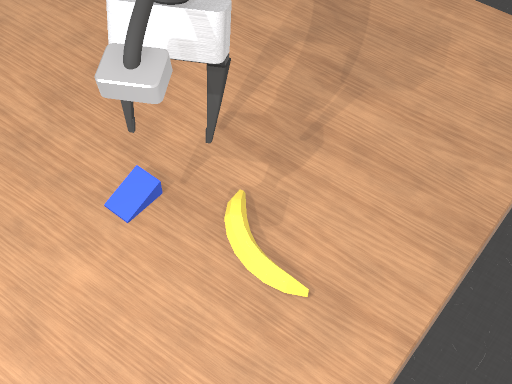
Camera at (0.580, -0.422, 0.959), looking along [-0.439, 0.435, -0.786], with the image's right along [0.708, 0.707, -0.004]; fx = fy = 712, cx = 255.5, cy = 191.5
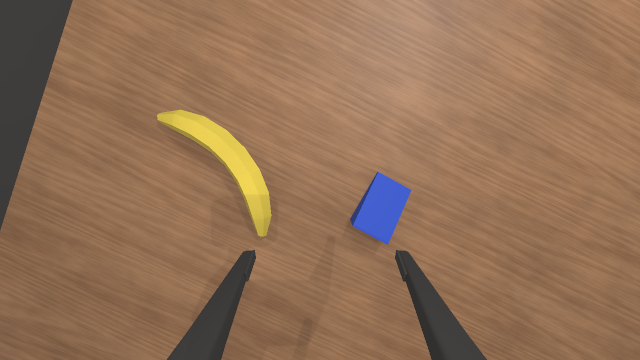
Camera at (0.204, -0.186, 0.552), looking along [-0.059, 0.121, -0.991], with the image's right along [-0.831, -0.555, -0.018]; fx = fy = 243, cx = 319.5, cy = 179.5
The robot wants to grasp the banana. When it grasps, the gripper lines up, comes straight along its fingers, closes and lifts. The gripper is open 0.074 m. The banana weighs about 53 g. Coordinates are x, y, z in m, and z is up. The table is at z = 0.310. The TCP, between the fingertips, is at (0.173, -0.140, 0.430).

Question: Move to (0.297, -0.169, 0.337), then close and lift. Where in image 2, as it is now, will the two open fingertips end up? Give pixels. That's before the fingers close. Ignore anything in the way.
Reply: (181, 104) and (266, 103)

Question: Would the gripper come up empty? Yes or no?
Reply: Yes

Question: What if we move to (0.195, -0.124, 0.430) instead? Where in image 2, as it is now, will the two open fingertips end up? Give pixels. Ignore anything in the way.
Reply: (204, 254) and (343, 254)

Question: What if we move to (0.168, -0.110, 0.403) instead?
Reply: (248, 276) and (362, 276)

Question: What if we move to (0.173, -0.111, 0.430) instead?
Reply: (227, 295) and (363, 295)

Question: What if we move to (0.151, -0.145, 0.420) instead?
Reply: (297, 260) and (427, 260)
